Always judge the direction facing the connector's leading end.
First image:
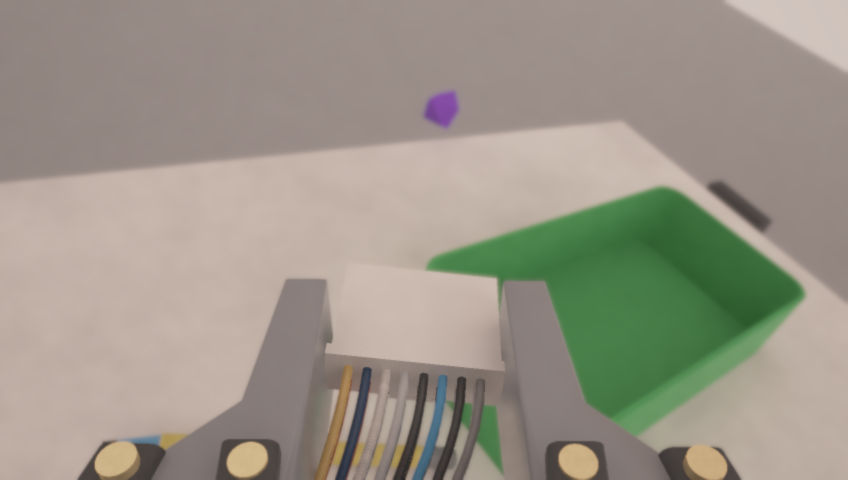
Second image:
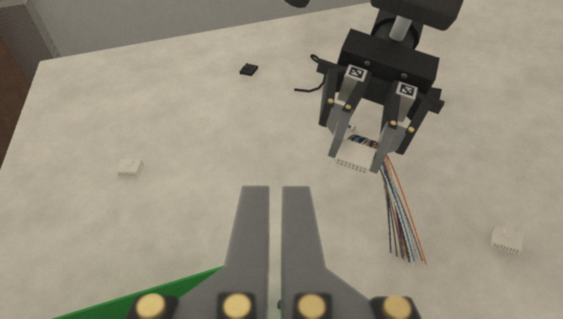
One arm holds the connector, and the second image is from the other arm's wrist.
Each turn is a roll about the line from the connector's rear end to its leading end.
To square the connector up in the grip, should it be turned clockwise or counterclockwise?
clockwise
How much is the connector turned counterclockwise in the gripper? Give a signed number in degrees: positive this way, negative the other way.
5
